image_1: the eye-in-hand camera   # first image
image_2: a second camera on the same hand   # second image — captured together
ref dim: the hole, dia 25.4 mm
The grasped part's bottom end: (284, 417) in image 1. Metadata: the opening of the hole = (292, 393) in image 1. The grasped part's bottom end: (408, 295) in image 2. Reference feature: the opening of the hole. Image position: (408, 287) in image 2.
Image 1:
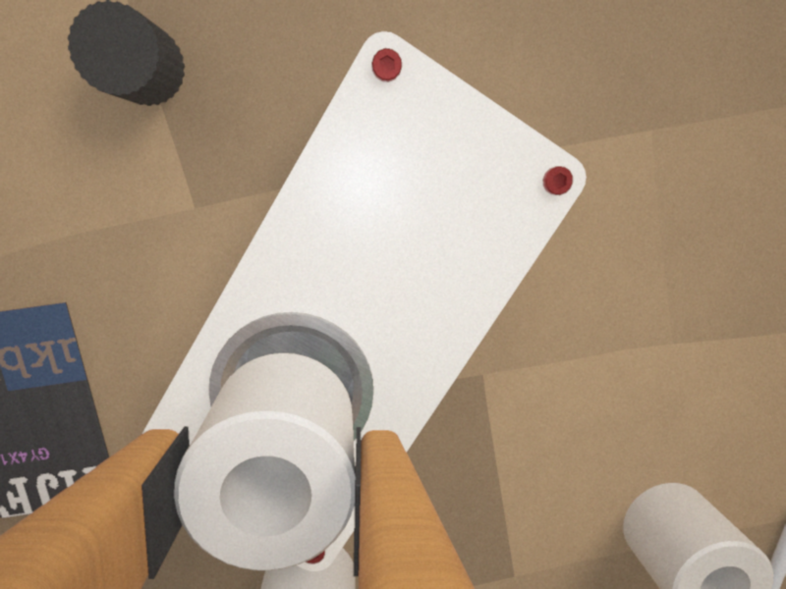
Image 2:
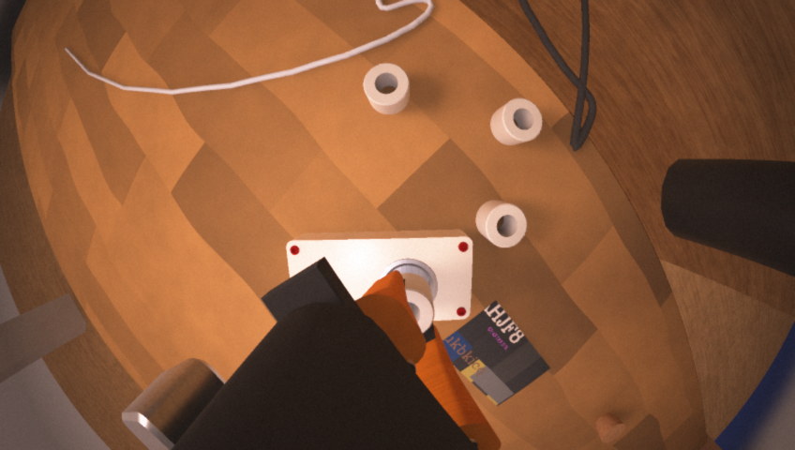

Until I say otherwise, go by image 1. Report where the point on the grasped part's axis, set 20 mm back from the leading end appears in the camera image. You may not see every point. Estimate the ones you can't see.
(270, 477)

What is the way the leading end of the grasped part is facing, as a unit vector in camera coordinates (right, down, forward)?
[-0.10, -0.22, 0.97]

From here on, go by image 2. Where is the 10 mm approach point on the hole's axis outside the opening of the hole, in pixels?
(408, 294)

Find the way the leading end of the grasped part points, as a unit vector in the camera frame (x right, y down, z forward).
[0.06, -0.12, 0.99]

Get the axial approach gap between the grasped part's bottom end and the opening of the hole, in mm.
11.3 mm

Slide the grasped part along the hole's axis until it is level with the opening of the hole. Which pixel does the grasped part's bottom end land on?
(408, 287)

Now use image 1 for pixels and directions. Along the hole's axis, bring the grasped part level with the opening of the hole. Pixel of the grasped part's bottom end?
(292, 393)

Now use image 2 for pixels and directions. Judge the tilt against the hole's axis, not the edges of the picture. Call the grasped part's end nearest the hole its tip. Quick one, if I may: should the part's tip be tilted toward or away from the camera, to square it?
Toward

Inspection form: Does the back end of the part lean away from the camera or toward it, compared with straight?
The back end leans 2° toward the camera.
